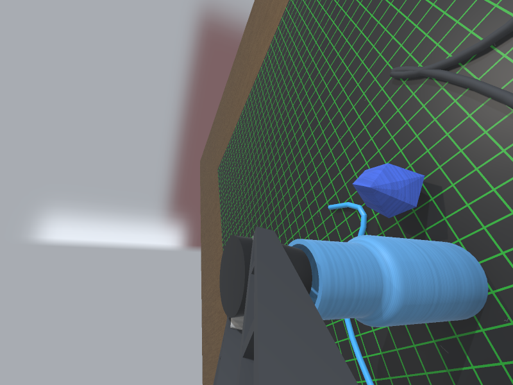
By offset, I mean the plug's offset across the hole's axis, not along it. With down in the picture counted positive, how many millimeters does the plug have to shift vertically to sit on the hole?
1 mm
